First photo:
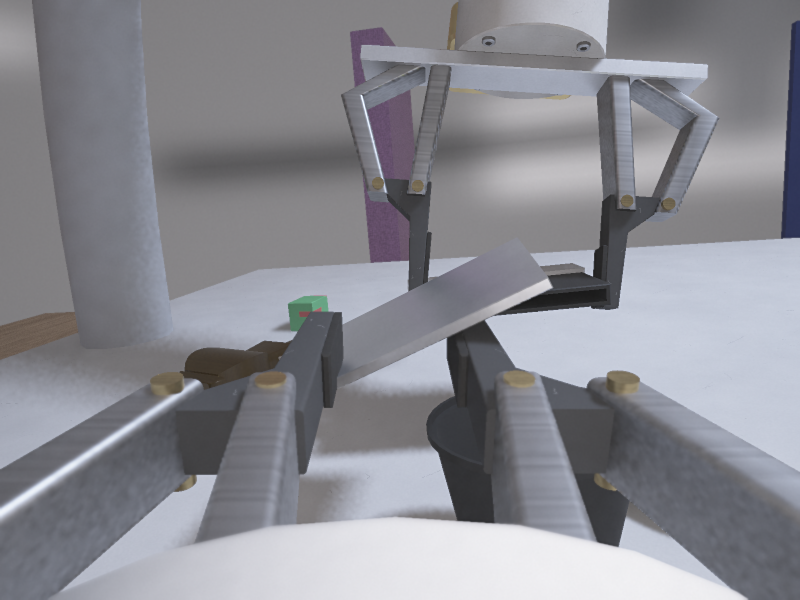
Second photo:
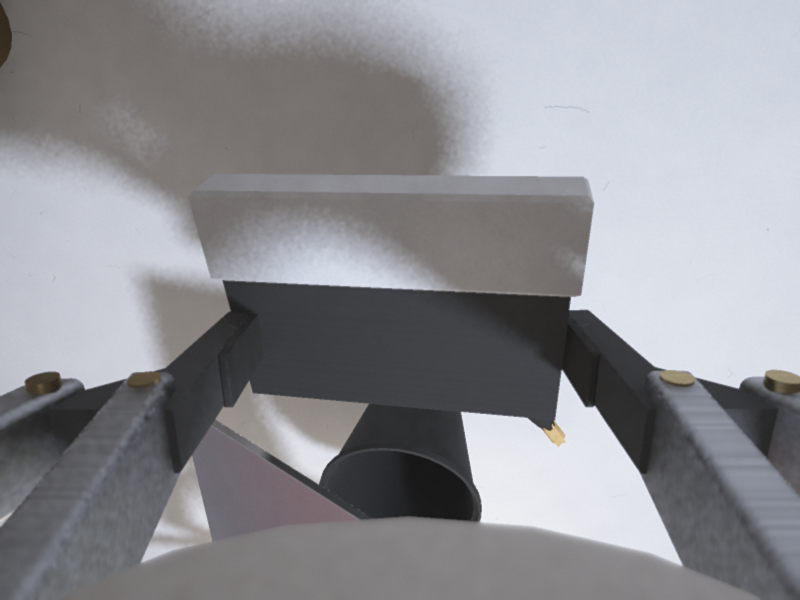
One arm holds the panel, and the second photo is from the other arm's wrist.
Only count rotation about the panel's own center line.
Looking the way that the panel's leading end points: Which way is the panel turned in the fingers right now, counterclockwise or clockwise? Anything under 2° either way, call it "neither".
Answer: Counterclockwise
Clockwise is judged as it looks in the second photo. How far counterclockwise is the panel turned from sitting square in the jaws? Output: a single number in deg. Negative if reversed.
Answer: -28
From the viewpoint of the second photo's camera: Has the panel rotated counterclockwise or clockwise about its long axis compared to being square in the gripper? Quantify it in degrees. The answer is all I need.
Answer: Clockwise, 28°
